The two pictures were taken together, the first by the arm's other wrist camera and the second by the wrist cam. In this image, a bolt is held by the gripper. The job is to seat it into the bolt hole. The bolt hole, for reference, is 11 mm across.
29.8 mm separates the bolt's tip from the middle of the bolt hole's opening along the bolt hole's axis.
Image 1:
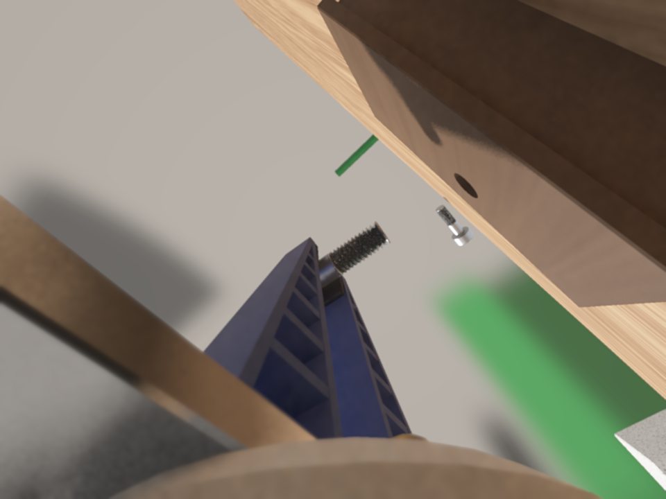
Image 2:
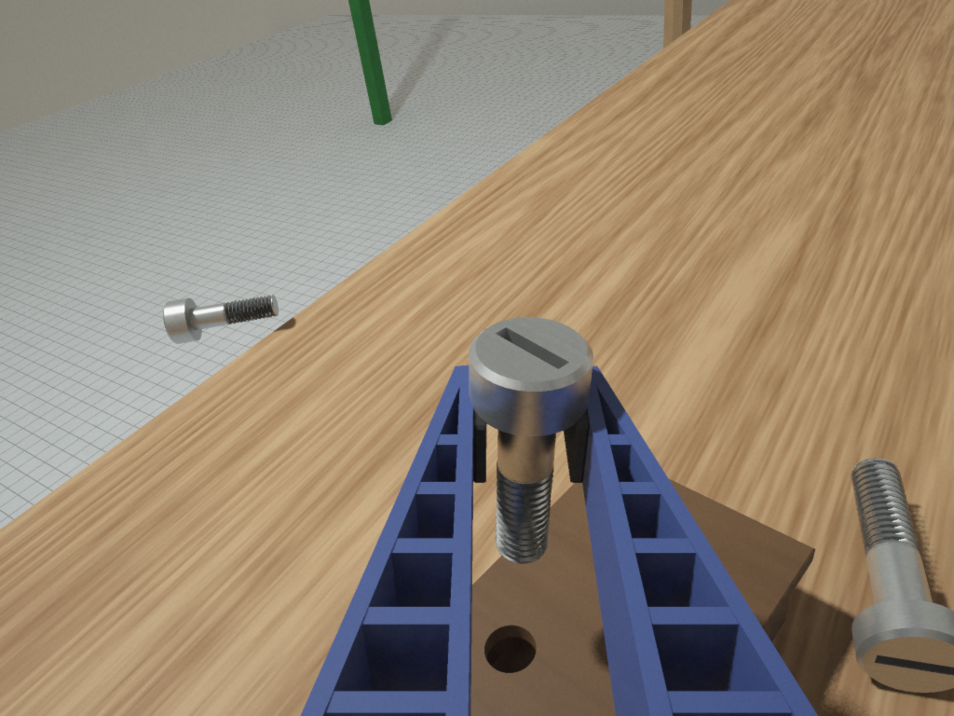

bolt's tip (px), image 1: [383, 231]
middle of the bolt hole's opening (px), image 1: [465, 185]
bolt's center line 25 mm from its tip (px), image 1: [327, 269]
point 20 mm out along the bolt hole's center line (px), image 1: [416, 225]
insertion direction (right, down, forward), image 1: [0.73, -0.64, -0.25]
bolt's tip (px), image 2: [521, 544]
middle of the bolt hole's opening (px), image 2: [510, 648]
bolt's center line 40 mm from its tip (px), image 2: [529, 375]
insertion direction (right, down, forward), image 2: [0.12, 0.80, 0.59]
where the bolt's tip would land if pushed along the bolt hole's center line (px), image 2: [533, 634]
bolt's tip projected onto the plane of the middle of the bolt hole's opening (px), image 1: [453, 172]

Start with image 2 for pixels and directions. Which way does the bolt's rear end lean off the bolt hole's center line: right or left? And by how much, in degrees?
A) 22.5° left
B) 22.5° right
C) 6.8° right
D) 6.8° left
C

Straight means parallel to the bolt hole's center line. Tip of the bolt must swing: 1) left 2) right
2

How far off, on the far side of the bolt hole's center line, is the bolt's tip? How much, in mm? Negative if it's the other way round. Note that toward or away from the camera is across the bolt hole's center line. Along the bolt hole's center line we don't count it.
2.3

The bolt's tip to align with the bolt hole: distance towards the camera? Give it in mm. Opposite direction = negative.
2.3

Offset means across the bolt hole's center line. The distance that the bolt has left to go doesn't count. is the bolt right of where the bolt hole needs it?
yes

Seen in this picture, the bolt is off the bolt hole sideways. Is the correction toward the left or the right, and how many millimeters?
Toward the left, 5.3 mm
